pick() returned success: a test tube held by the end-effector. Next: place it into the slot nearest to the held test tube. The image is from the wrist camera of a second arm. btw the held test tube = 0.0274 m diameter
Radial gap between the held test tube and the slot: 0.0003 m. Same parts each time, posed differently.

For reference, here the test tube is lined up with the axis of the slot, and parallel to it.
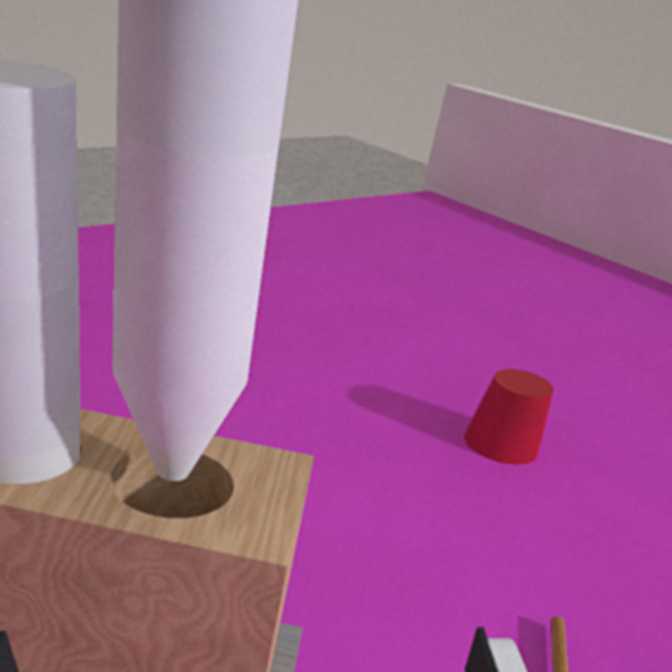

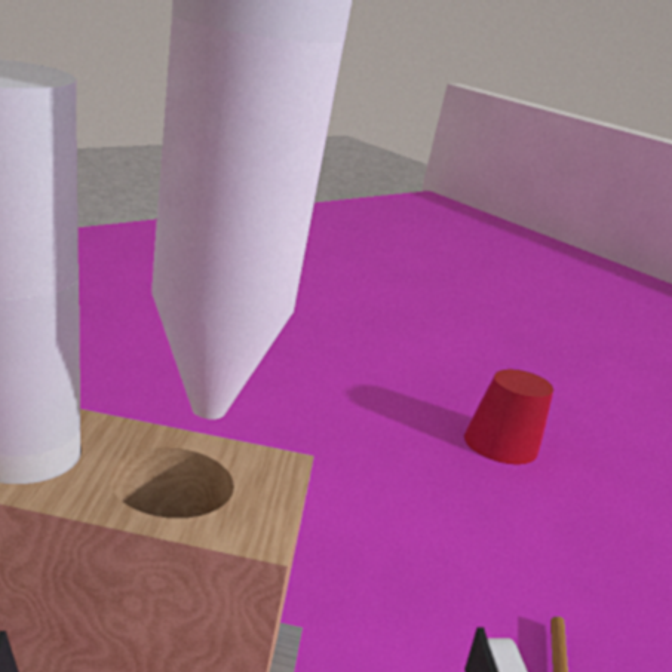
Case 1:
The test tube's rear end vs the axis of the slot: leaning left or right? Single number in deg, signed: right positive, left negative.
1
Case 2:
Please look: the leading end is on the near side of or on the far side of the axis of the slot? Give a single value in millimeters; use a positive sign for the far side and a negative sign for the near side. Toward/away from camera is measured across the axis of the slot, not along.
0.0
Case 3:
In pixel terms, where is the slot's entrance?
[172, 480]
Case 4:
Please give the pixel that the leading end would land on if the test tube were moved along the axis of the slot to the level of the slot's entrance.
[201, 483]

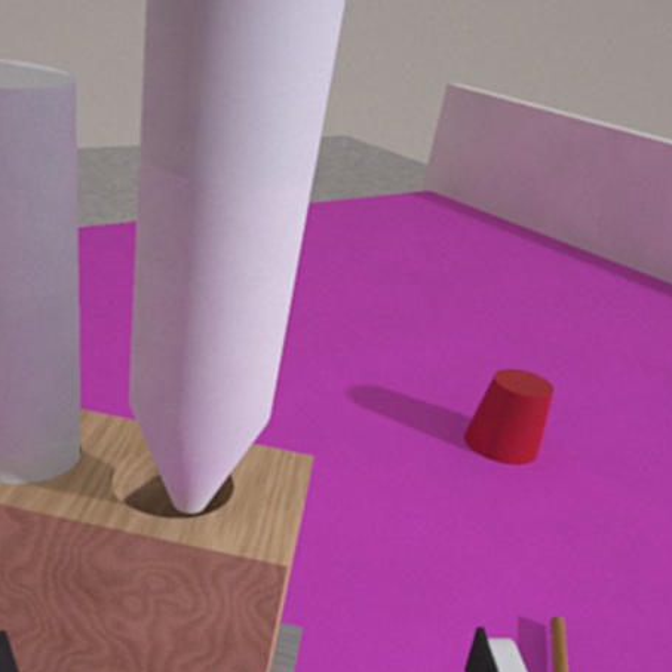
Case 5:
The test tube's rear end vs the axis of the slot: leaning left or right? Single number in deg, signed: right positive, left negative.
1
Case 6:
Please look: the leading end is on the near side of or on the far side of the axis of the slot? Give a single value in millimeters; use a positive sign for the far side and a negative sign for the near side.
-10.5
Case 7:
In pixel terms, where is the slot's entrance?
[172, 480]
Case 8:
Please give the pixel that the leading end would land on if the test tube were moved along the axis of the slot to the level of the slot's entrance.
[188, 510]

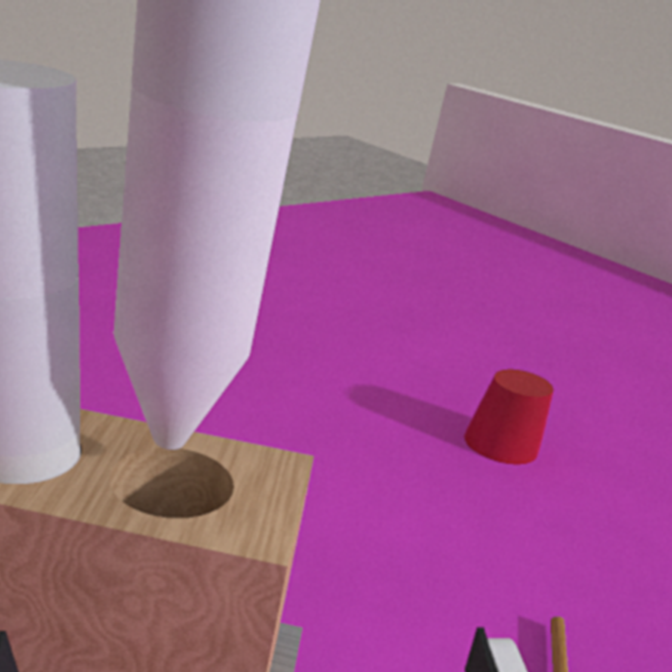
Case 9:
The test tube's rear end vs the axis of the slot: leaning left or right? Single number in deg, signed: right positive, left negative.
3
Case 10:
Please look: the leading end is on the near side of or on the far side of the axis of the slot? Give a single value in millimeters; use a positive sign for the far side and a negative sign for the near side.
2.7
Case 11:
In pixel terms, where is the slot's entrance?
[172, 480]
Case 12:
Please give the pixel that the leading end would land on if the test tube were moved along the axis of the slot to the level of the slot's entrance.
[166, 473]

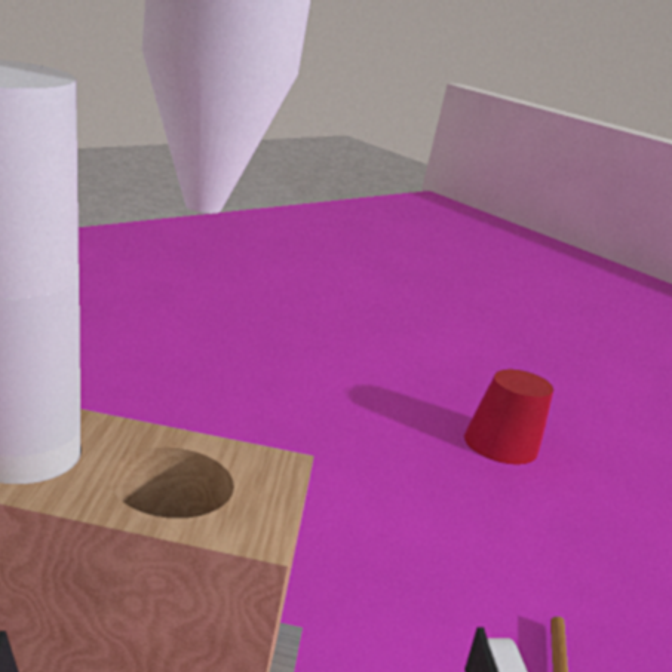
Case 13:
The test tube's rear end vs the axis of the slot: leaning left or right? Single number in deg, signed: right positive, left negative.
2
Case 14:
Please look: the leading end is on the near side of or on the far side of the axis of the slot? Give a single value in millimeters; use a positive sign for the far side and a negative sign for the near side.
12.1
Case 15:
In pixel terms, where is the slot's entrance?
[172, 480]
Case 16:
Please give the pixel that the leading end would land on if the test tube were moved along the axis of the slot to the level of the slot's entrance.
[183, 452]

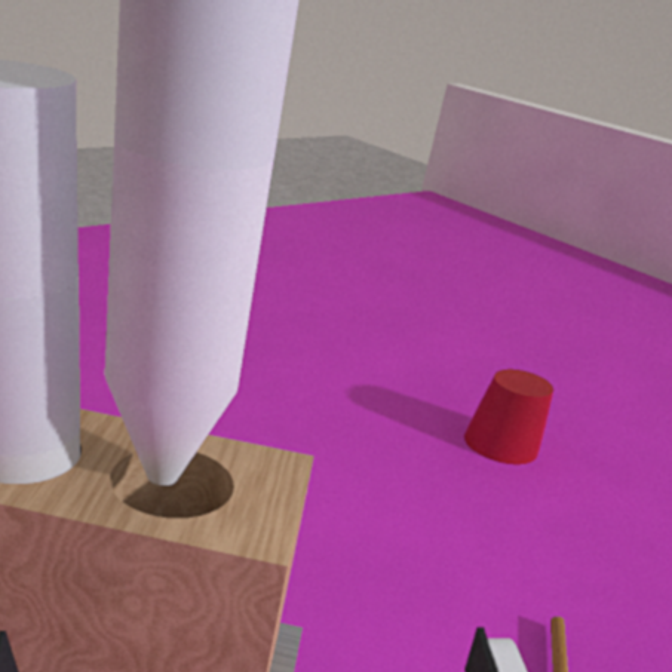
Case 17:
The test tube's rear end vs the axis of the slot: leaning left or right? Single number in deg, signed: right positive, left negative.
2
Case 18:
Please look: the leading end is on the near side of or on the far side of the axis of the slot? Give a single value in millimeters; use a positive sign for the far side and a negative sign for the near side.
1.1
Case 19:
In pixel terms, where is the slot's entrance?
[172, 480]
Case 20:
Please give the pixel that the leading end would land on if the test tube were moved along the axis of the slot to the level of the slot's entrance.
[162, 477]

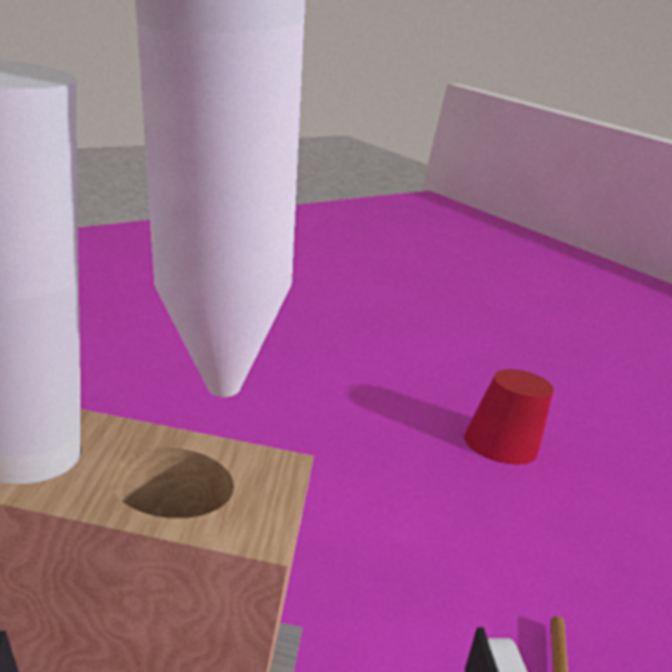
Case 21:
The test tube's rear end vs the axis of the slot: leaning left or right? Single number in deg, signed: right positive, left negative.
-6
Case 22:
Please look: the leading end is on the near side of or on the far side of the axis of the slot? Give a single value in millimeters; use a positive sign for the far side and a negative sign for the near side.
10.1
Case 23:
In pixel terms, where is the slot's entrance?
[172, 480]
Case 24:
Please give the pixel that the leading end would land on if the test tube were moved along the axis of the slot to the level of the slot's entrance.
[215, 460]

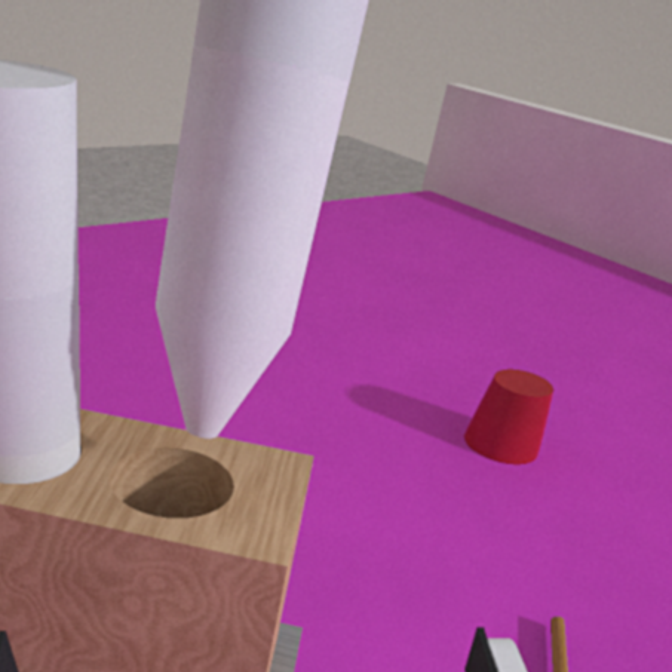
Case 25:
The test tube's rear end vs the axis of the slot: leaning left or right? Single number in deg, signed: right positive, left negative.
5
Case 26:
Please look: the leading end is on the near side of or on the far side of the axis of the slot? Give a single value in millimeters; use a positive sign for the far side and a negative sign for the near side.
-0.1
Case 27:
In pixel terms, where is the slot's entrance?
[172, 480]
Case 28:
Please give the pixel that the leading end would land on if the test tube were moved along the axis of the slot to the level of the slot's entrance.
[196, 483]
